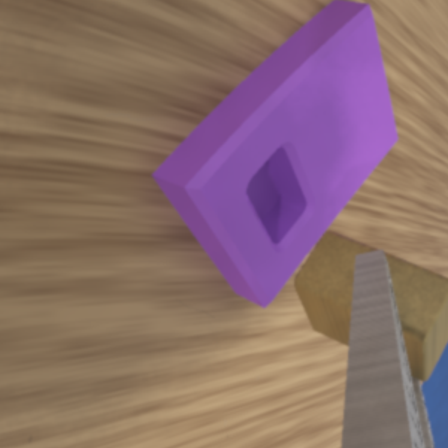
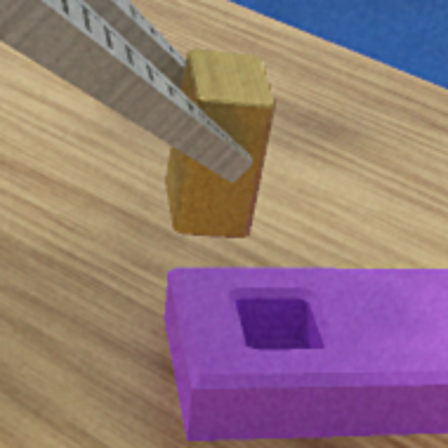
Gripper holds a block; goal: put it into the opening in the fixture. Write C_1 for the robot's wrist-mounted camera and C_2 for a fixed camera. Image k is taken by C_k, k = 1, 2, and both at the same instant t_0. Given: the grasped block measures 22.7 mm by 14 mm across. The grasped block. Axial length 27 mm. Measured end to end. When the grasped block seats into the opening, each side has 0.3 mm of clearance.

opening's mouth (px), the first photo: [283, 199]
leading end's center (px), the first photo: [320, 282]
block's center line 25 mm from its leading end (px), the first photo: [430, 330]
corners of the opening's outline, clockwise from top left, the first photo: [287, 144], [313, 208], [280, 250], [248, 189]
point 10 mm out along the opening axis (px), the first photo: [316, 212]
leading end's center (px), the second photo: [206, 207]
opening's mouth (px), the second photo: [280, 317]
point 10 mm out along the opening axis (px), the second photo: [285, 270]
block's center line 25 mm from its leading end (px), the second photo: [228, 87]
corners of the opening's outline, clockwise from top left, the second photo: [234, 290], [308, 290], [327, 345], [249, 345]
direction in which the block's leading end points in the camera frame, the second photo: [-0.26, 0.90, 0.36]
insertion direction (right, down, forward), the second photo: [-0.17, 0.93, 0.31]
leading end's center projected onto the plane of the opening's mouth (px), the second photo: [196, 315]
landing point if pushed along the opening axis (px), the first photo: [242, 246]
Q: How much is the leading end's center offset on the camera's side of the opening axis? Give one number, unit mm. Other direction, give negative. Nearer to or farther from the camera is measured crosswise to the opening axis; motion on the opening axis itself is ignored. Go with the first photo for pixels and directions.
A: 8
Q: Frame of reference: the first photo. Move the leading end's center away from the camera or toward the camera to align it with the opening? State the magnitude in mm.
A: away, 8 mm
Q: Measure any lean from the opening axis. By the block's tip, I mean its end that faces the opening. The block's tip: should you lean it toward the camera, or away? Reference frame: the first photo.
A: away
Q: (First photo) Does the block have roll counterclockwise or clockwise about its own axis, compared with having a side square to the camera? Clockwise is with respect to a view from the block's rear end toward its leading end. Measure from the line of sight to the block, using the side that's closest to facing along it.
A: clockwise
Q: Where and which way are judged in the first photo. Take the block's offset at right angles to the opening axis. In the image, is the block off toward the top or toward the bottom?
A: Bottom
